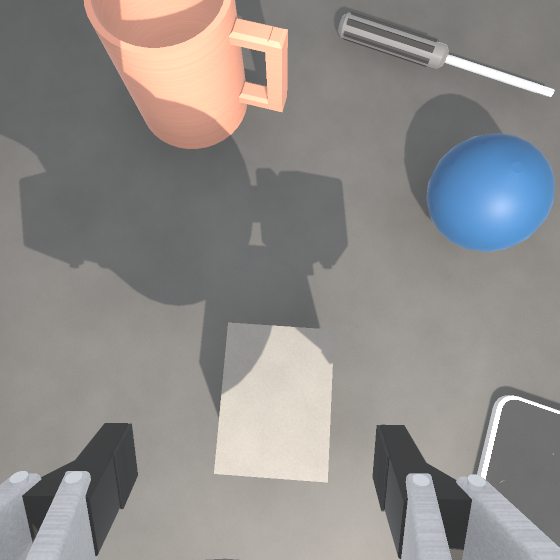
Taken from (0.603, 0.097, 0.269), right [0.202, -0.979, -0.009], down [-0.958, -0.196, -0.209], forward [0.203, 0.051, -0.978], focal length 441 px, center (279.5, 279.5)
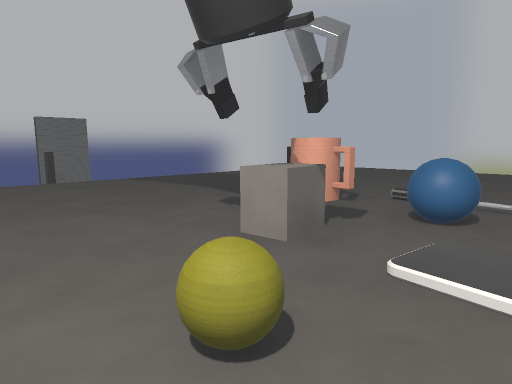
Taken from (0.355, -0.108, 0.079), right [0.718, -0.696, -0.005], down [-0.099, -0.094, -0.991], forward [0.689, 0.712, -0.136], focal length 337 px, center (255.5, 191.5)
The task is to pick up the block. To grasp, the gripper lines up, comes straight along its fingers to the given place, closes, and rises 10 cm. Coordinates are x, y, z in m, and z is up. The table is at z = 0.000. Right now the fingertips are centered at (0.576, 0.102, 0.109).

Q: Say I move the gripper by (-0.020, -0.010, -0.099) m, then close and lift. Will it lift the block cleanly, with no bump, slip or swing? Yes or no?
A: Yes

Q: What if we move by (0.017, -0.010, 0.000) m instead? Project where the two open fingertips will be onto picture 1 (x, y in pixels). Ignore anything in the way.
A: (175, 404) and (410, 406)
